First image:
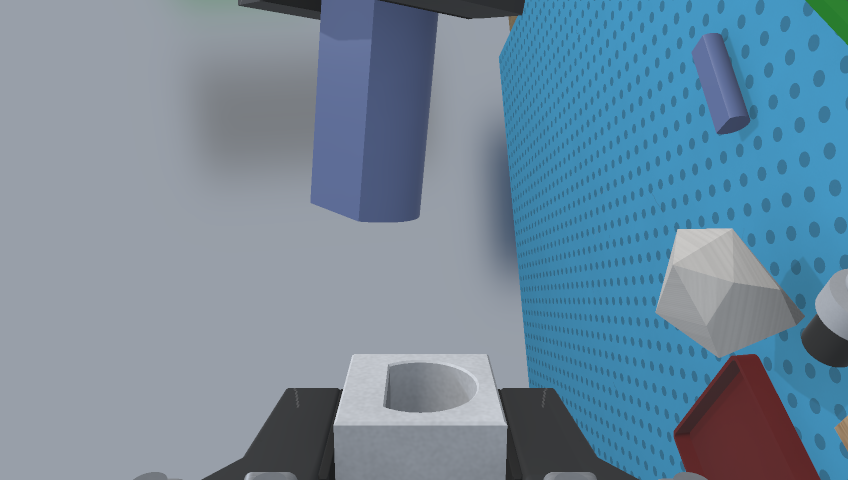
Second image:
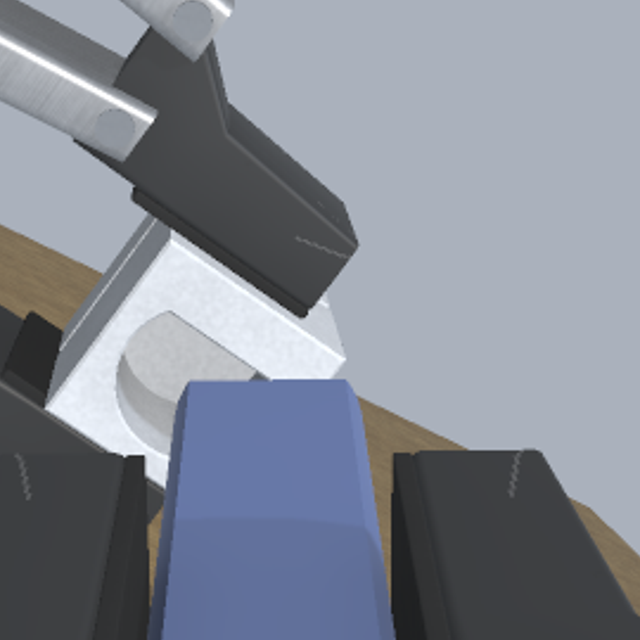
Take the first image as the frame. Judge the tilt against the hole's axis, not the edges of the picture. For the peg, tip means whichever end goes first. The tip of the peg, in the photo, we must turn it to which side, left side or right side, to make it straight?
right
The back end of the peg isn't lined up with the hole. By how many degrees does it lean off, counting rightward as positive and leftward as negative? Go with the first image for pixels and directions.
+5°
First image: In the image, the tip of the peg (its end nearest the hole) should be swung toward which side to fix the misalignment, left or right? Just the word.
right
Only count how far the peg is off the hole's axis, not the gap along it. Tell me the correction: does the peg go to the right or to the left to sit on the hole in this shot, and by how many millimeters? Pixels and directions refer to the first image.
To the right, 9.0 millimeters
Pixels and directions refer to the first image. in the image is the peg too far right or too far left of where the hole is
too far left
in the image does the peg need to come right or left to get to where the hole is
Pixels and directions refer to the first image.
right
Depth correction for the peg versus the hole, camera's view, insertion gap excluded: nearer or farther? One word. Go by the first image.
nearer
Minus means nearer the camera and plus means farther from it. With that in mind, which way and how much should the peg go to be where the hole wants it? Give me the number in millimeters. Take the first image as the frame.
-2.2 mm
